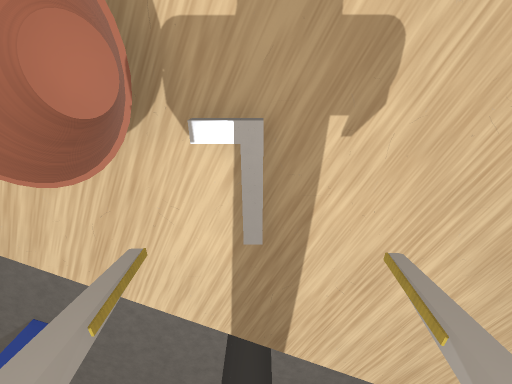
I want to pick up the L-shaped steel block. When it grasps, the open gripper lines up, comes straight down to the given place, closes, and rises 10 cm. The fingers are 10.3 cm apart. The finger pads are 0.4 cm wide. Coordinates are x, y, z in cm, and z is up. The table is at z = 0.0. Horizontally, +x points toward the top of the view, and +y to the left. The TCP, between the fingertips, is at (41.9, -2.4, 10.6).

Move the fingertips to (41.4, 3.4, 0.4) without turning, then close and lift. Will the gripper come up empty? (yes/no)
yes

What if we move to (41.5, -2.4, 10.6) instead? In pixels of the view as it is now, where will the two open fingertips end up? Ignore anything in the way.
(148, 259) and (381, 264)

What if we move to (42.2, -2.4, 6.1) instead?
(178, 199) and (350, 201)
